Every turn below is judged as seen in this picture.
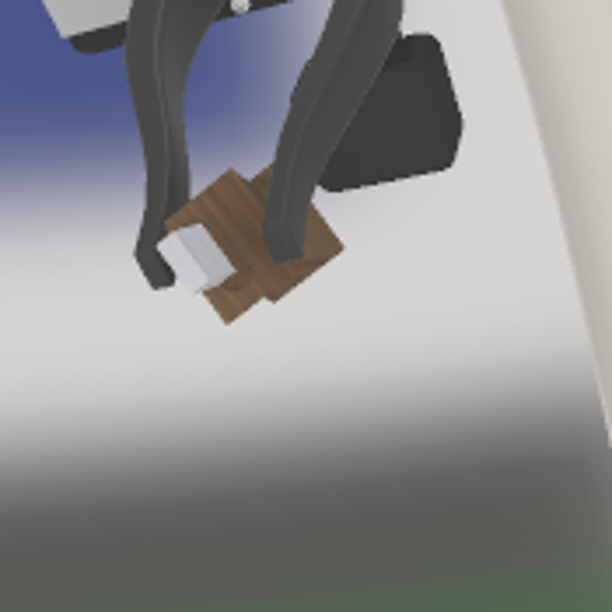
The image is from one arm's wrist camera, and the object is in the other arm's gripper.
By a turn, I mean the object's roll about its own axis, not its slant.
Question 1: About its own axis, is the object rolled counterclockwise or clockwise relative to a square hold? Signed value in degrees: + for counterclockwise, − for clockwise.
+25
